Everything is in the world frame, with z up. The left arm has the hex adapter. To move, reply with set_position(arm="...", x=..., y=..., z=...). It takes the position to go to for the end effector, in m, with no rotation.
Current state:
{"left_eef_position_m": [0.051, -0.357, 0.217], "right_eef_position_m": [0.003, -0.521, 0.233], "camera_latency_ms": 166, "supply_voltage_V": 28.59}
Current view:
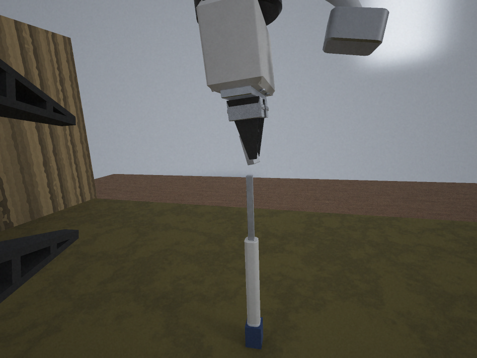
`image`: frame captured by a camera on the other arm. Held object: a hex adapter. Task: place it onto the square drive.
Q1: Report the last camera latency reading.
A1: 166 ms
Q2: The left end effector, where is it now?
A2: [0.051, -0.357, 0.217]
